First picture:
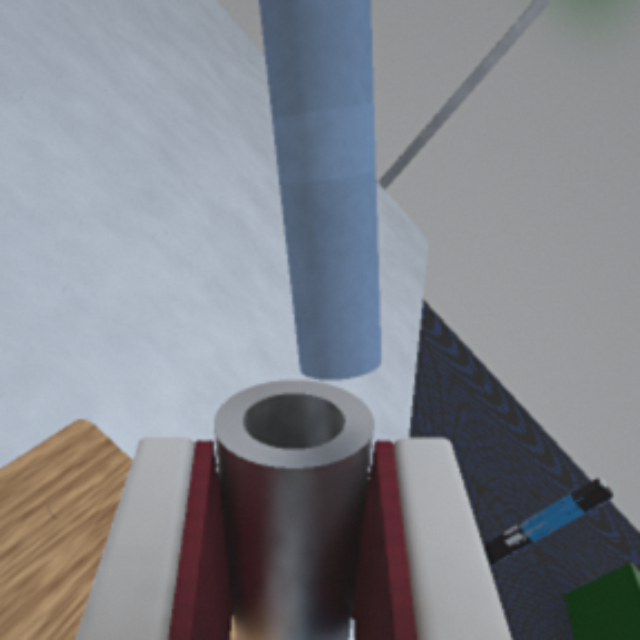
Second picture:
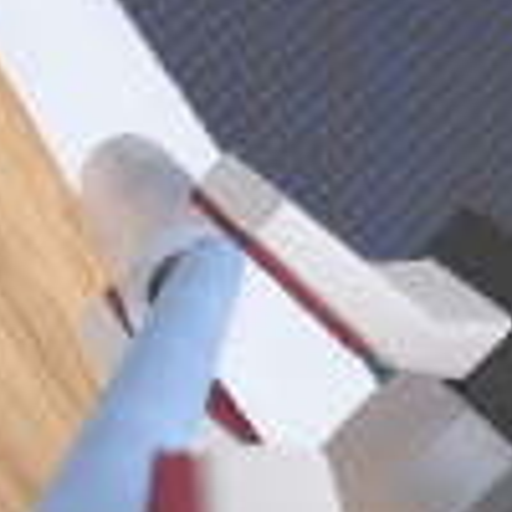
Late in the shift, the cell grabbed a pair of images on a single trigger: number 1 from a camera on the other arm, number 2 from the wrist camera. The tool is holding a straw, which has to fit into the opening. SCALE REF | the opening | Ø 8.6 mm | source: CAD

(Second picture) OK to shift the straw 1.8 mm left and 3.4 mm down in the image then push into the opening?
Not yet. Swing the straw's tail end 11° right, pivoting on its tip. Then make that move, and slide it straight in.
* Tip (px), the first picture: (340, 364)
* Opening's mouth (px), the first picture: (293, 419)
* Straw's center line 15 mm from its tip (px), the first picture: (324, 141)
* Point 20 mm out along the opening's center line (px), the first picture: (295, 138)
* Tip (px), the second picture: (212, 267)
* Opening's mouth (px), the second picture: (187, 293)
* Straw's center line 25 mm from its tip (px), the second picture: (191, 314)
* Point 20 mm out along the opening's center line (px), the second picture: (210, 332)
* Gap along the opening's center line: 4.6 mm
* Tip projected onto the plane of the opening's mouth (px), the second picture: (206, 260)
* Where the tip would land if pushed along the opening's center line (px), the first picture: (337, 414)

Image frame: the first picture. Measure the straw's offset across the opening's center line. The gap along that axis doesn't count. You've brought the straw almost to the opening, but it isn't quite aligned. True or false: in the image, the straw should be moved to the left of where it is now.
True

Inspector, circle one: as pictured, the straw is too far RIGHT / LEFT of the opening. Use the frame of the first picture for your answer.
Right
